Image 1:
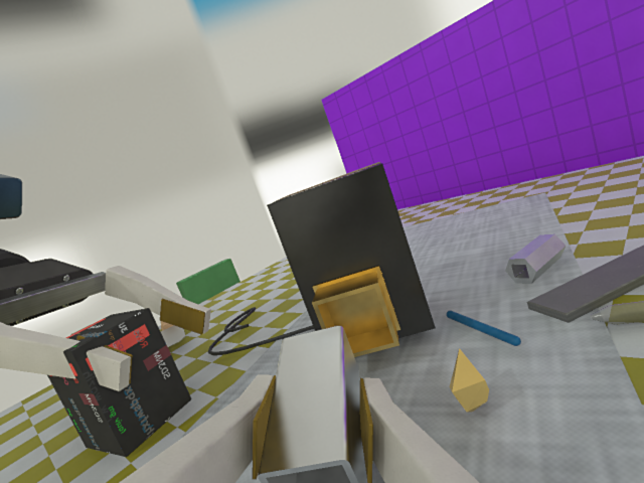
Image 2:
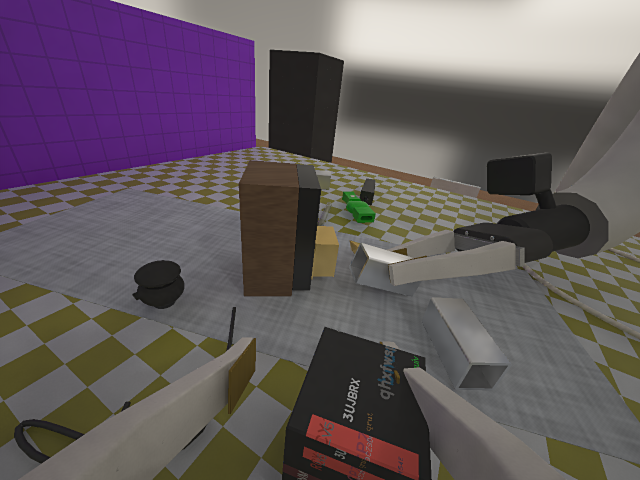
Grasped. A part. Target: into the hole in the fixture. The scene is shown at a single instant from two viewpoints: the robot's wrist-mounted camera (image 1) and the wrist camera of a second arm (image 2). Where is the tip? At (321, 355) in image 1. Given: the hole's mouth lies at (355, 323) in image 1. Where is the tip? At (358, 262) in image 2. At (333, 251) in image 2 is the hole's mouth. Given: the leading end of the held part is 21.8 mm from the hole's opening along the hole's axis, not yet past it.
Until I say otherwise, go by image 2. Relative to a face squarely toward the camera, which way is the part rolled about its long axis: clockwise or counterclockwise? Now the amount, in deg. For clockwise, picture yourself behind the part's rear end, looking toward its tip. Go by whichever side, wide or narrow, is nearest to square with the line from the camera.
counterclockwise, 26.7°

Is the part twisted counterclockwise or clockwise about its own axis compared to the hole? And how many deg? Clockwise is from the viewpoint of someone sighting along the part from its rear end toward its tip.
clockwise, 2.9°

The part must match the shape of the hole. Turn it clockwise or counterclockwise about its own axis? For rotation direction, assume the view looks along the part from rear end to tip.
counterclockwise

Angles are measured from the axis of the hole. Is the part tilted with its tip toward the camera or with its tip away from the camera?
It's tilted 8.2° with its tip toward the camera.

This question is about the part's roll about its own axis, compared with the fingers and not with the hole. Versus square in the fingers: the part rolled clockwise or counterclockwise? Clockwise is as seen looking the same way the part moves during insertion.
counterclockwise

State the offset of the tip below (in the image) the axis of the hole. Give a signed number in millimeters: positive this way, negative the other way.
10.4

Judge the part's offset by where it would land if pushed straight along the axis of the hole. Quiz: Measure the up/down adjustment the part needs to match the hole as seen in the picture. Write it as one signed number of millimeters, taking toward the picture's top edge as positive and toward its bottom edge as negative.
+10.4 mm

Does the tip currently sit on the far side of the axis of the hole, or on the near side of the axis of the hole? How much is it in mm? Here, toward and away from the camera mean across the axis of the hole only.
near side, 13.7 mm

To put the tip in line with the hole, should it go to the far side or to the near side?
far side
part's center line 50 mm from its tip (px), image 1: (317, 459)
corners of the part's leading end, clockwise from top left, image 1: (280, 339), (342, 324), (359, 371), (301, 383)
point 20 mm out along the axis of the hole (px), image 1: (354, 342)
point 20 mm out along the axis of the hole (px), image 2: (353, 251)
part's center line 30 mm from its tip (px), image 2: (385, 269)
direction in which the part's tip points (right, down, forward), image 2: [-0.93, -0.26, -0.26]
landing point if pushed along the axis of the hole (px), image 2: (336, 261)
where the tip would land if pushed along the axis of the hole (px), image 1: (325, 334)

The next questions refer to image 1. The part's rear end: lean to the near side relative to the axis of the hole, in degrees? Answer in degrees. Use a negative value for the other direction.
-13.5

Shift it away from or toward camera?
Toward
